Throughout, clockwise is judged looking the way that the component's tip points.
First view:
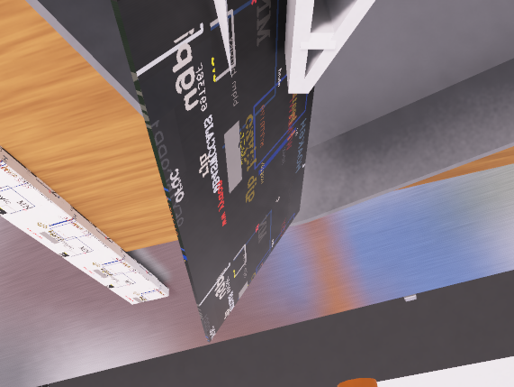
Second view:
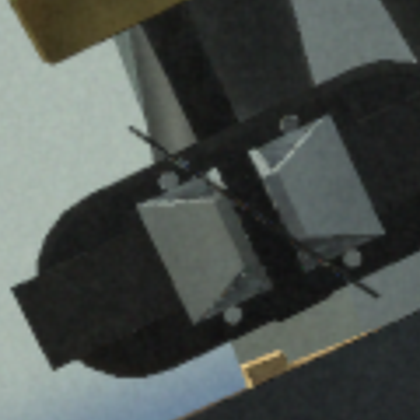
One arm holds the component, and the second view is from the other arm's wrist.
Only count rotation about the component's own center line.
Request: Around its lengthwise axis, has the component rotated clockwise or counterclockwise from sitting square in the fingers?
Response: Clockwise
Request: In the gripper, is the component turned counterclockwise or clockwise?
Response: Clockwise
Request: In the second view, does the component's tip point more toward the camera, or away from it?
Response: Toward
